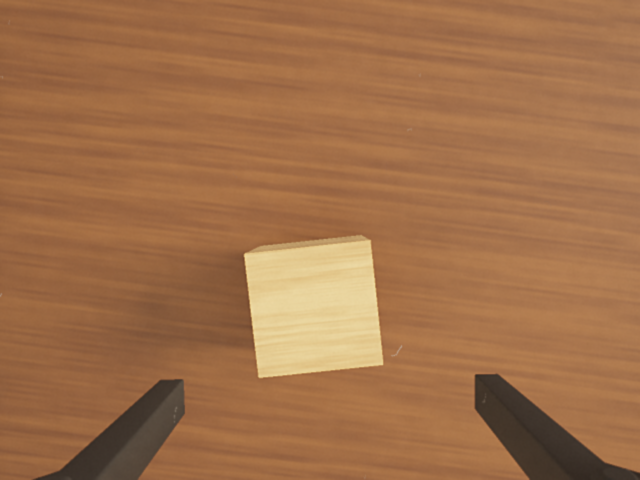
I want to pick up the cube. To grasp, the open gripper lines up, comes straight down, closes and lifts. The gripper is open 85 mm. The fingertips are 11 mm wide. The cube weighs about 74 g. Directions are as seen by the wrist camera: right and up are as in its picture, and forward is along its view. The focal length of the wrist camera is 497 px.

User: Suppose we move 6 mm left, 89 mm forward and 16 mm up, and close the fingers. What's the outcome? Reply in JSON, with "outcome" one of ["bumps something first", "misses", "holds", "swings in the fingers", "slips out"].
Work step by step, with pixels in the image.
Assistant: Open fingertips: (224, 303) and (403, 299)
Their height above the table: 12 mm
Way in: clear.
The fingers overlap it by 38 mm from their tips.
Width at the pads: 50 mm
Once gripped, the pads press on it about 5° from head-on.
Weight: about 74 g
Center of mass: (315, 298), 4 mm horizontally from the middle of where it's gripped
The pads can hold that.
Answer: {"outcome": "holds"}

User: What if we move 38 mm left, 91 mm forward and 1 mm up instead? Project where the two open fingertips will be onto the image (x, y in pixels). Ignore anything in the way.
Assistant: (155, 335) and (333, 331)

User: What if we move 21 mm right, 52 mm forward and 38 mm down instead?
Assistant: (272, 452) and (486, 448)

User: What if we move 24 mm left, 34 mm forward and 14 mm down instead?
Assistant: (142, 404) and (377, 400)
